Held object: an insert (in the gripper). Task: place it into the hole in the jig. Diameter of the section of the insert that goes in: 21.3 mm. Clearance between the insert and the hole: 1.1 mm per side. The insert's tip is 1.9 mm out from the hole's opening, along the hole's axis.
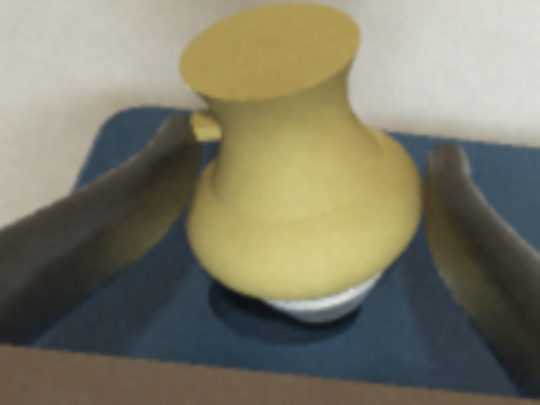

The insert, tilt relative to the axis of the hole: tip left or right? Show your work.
Tip at [324, 292]
30 mm back along its center line: [288, 131]
If it were straight, that would be at [342, 119]
The difference has a component of 53.2 px left
At about 7.13 px/mm, that's 53.2 / 7.13 = 7.5 mm
Its tail end leans asin(7.5 / 30) = 14° that way, so its tip points right
Final answer: Right

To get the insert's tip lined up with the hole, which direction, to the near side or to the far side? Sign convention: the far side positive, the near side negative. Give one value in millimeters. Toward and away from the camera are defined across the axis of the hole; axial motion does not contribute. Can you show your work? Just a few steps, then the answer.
Tip at [324, 292], hole at [285, 297]
Gap along the axis ≈ 1.9 mm
Pushed straight in, it lands at [323, 302]
Its miss has a component of 1.6 px to the near side
Scale that way ≈ 3.91 px/mm
Offset = 1.6 / 3.91 = 0.4 mm
Final answer: 0.4

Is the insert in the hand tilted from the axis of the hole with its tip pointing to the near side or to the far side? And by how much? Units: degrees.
6° to the far side

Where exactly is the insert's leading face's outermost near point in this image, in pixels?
[323, 321]

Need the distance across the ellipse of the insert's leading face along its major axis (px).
85

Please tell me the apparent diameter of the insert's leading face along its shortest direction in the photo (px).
55

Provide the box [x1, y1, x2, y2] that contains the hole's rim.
[207, 253, 361, 345]

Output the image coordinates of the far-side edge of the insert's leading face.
[325, 264]

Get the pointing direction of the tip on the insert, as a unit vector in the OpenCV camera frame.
[0.14, 0.82, 0.55]

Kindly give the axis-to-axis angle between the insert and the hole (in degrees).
15
